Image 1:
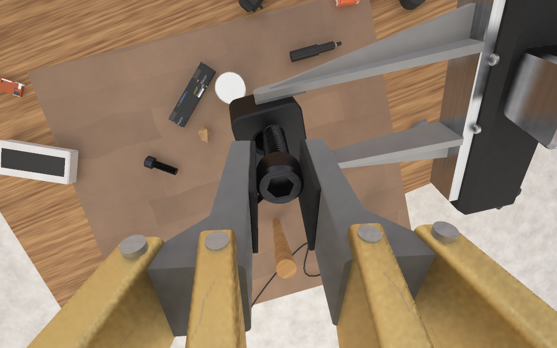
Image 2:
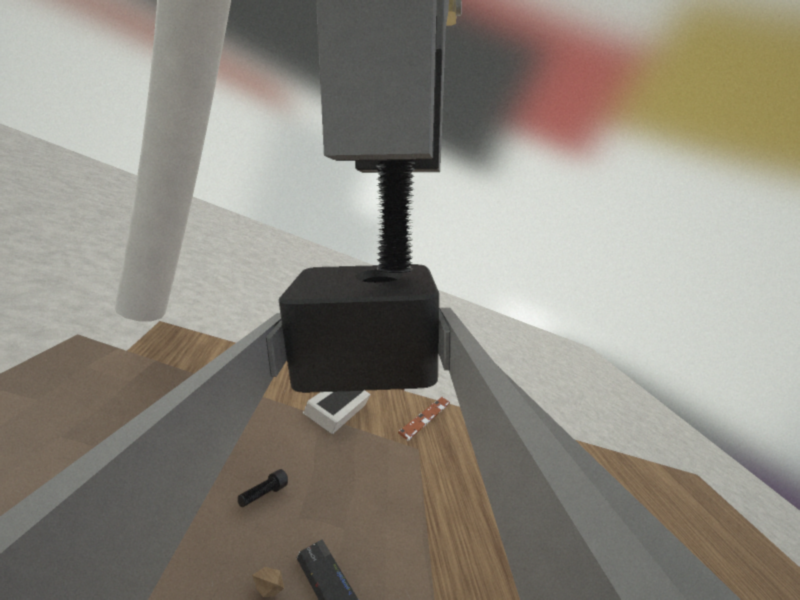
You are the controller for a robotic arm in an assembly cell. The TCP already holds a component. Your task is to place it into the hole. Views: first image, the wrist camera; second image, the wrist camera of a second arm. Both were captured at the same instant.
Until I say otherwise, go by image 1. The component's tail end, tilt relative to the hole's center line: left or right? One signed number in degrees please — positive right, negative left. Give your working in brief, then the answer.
Tip at [273, 134]
30 mm back along its center line: [278, 169]
If it were straight, that would be at [289, 169]
The difference has a component of 10.0 px left
At about 2.82 px/mm, that's 10.0 / 2.82 = 3.5 mm
Its tail end leans asin(3.5 / 30) = 7° that way, so its tip points right
Answer: -7

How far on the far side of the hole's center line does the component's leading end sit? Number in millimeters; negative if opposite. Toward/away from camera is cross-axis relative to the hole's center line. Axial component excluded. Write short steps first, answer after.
Image 1: tip at [273, 134], hole at [266, 142]
Image 2: tip at [394, 270], hole at [379, 275]
Let g be the gap along the axis, d the offset away from image 1's camera, and s the offset to the right in image 1
s ≈ 4.7 mm
In image 1 it looks -2.4 mm out along the axis: 0.47 g + 0.88 d - 0.03 s = -2.4
In image 2 it looks 1.2 mm out along the axis: 0.96 g - 0.02 d - 0.27 s = 1.2
Solving: g = 2.5 mm, d = -3.9 mm
Answer: -3.9

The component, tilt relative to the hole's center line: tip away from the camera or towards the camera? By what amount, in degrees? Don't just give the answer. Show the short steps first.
Tip at [273, 134]
30 mm back along its center line: [278, 169]
If it were straight, that would be at [289, 169]
The difference has a component of 3.5 px towards the camera
At about 2.31 px/mm, that's 3.5 / 2.31 = 1.5 mm
Its tail end leans asin(1.5 / 30) = 3° that way, so its tip points away from the camera
Answer: away, 3°
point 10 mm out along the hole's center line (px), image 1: [269, 153]
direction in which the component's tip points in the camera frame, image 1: [-0.07, -0.54, 0.84]
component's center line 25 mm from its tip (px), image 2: [395, 173]
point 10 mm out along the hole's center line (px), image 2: [377, 240]
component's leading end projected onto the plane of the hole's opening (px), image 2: [394, 279]
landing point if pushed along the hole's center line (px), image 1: [272, 131]

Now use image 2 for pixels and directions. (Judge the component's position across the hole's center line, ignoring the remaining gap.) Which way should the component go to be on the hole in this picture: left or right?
left

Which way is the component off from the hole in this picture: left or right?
right

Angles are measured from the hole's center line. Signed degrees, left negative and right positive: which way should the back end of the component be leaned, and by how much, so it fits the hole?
-2°

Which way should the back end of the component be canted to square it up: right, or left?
It should be canted left.
